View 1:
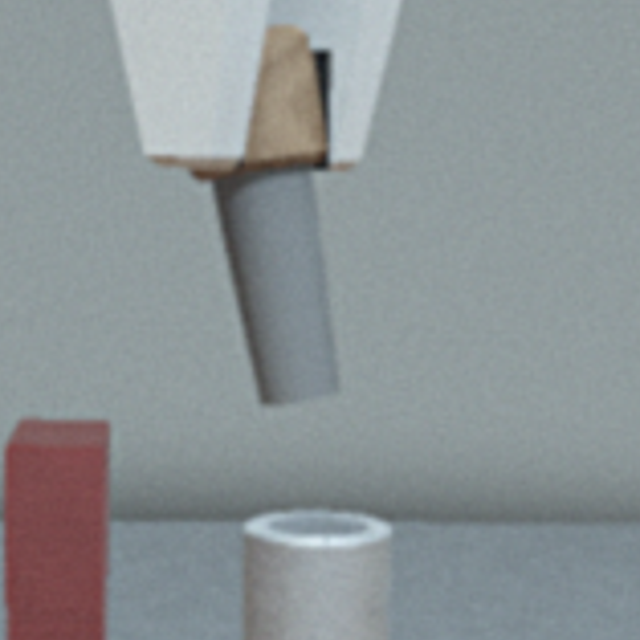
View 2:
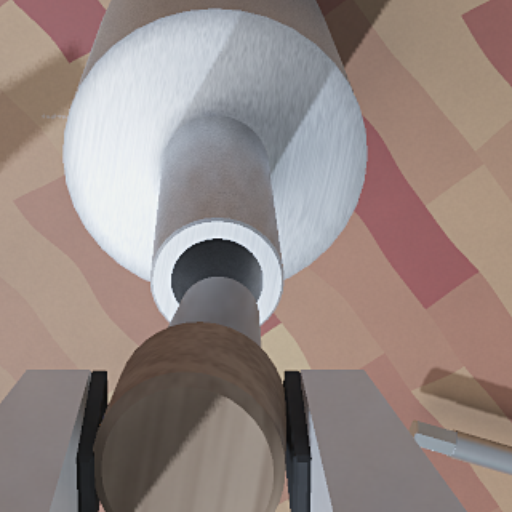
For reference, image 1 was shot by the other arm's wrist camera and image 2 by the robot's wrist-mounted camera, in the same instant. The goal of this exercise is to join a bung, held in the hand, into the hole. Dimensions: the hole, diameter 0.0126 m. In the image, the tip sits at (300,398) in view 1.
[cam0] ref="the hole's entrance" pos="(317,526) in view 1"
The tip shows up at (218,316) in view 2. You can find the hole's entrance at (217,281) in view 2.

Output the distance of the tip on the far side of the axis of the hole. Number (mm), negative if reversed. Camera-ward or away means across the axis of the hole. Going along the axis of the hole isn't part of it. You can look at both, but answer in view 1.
+1.6
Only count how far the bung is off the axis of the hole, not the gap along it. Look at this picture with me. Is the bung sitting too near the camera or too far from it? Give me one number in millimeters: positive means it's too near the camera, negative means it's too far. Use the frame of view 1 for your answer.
-1.6 mm
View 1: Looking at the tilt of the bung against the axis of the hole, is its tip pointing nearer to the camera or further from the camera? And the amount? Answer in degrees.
2° nearer
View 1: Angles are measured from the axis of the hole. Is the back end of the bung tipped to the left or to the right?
left
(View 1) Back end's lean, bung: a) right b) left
b
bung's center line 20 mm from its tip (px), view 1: (271,236)
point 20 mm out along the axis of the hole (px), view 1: (321,364)
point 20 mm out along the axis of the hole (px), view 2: (218,356)
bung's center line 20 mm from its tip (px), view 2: (207,374)
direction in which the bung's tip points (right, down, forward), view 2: [0.07, -0.07, 1.00]
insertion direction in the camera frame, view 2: [0.00, -0.25, 0.97]
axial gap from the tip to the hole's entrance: 15.6 mm
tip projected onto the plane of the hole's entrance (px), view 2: (217,261)
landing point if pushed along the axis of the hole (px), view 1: (298,523)
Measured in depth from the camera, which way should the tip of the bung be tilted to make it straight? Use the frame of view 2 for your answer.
Toward the camera
